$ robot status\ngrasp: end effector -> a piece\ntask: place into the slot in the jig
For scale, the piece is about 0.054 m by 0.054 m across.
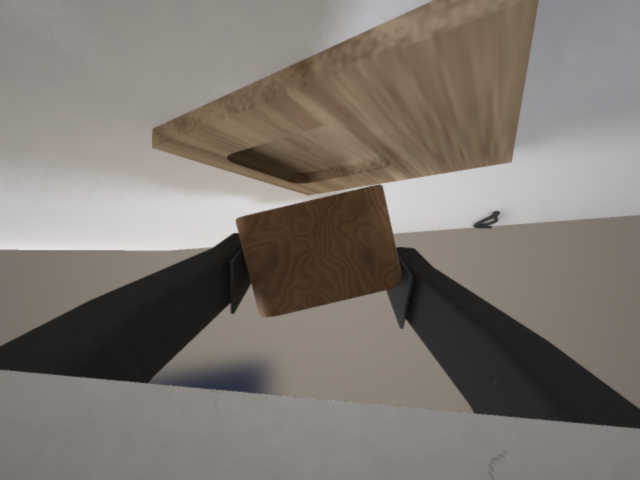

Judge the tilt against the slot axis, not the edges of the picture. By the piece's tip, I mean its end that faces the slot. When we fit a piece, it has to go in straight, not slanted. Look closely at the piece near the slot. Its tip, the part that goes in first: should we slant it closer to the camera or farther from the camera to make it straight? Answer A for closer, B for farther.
B
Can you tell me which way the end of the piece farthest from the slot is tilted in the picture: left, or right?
Right
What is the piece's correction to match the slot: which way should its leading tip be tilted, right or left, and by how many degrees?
Right, 12 degrees
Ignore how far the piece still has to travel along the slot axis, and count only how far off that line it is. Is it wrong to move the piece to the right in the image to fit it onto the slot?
No
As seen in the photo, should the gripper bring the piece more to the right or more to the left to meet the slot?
It should bring it more to the right.
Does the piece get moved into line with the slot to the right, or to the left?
right
